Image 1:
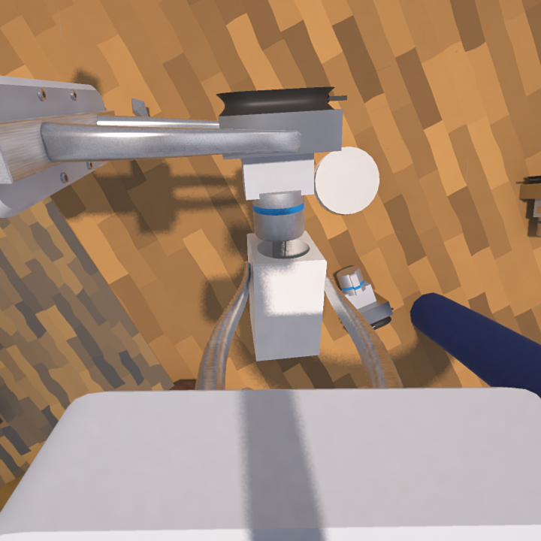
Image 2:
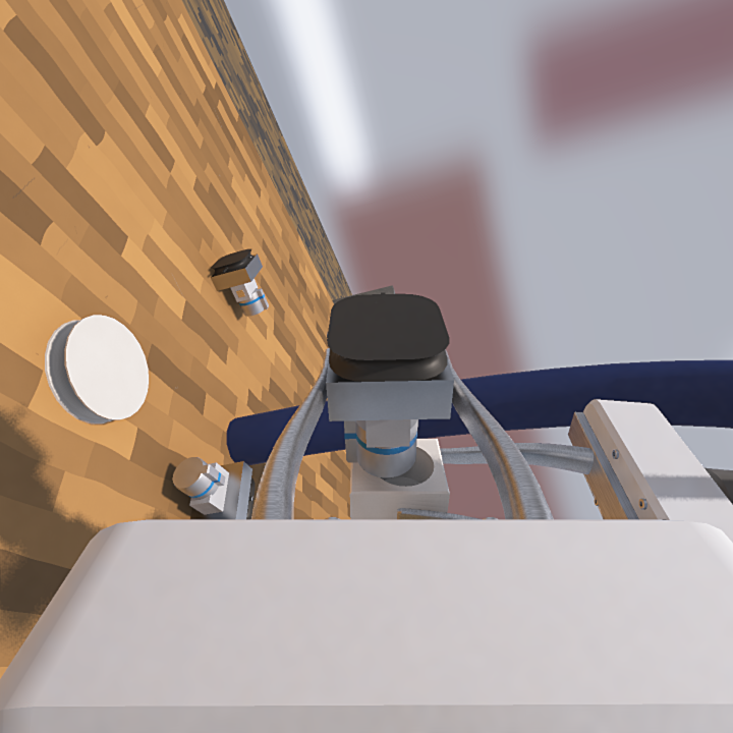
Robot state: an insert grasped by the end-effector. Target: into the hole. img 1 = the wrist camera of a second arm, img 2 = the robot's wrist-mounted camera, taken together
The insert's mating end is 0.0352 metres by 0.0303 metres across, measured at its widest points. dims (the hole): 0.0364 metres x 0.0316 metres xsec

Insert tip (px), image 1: (279, 233)
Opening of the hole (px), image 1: (283, 247)
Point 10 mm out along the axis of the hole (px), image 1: (283, 231)
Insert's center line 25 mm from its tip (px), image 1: (277, 192)
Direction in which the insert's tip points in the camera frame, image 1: [0.05, 0.90, 0.44]
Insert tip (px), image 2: (386, 456)
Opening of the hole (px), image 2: (403, 463)
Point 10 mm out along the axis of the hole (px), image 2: (404, 448)
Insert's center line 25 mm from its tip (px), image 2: (386, 418)
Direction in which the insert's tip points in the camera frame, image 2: [0.02, 0.85, 0.53]
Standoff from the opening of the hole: 5.7 mm
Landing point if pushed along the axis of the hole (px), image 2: (385, 464)
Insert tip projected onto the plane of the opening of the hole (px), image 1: (279, 241)
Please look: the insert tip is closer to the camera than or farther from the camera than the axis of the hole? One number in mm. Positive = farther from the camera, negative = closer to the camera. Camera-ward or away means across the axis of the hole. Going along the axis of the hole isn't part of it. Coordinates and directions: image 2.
-1.6
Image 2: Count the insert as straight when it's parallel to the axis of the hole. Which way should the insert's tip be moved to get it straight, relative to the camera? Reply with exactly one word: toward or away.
toward
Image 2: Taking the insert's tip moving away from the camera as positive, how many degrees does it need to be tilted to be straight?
-3°
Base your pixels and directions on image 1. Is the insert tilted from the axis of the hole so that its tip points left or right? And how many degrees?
3° right
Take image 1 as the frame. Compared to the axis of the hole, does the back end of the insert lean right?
No
